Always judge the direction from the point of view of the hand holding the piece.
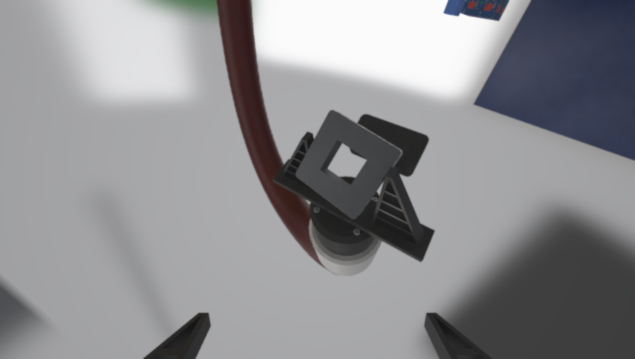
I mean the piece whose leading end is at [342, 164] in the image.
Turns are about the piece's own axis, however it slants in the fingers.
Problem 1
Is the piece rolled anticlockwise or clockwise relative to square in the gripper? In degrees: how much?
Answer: Anticlockwise, 9.7°
